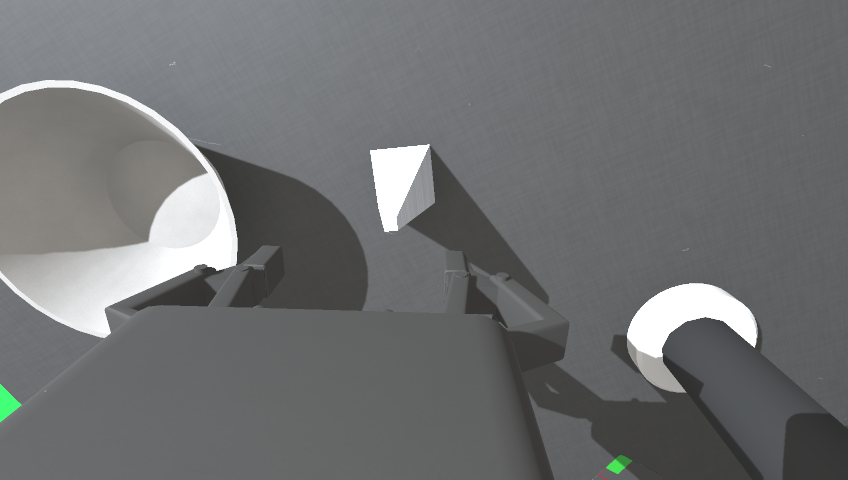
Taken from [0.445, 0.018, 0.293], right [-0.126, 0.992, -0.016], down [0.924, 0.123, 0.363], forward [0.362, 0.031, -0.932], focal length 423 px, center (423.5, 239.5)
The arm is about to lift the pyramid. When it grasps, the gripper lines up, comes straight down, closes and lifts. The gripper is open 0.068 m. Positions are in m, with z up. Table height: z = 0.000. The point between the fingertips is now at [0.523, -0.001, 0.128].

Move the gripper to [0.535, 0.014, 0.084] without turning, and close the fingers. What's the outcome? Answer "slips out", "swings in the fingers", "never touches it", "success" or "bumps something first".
never touches it

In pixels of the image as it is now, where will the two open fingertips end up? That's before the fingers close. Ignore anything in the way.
[339, 251] and [466, 254]

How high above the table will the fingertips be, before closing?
0.084 m

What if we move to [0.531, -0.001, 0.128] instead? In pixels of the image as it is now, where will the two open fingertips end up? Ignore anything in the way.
[283, 277] and [439, 282]

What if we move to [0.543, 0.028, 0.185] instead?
[316, 399] and [527, 405]

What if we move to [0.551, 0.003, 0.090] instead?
[314, 279] and [441, 282]

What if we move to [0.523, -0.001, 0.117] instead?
[292, 250] and [441, 254]

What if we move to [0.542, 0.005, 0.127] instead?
[298, 299] and [450, 303]

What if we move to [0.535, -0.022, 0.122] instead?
[241, 274] and [391, 278]

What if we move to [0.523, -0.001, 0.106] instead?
[299, 241] and [441, 245]

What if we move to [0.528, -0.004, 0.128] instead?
[278, 270] and [435, 274]
